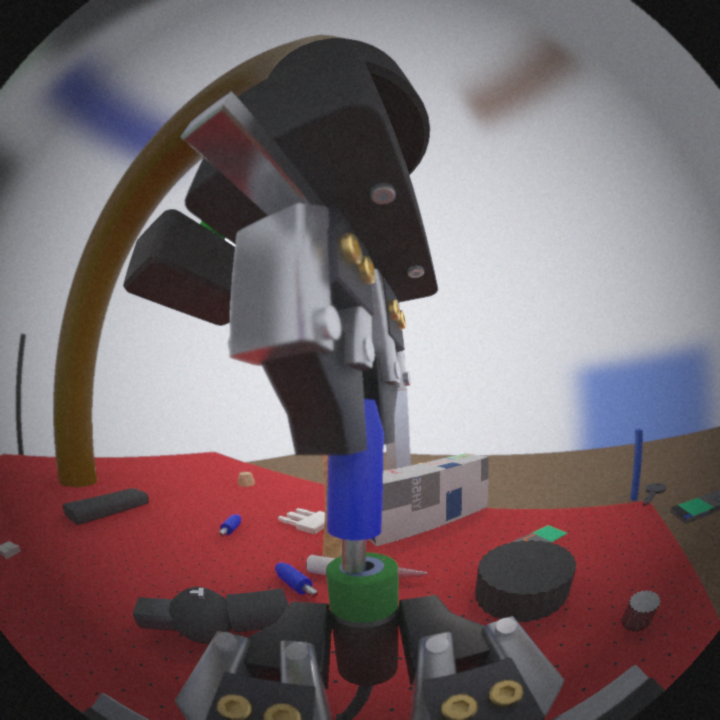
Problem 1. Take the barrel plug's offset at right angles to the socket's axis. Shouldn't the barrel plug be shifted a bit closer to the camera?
No
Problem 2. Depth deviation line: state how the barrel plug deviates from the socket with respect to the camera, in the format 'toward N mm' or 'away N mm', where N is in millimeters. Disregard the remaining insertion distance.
toward 3 mm
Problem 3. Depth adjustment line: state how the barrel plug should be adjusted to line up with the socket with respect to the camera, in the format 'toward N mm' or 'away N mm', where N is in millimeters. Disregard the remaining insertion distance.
away 3 mm
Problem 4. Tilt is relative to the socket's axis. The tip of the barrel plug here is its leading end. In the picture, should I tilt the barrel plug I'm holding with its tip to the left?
No
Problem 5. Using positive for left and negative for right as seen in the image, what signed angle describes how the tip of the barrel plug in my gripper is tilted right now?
3.7°
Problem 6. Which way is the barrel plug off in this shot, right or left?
It's off to the left.
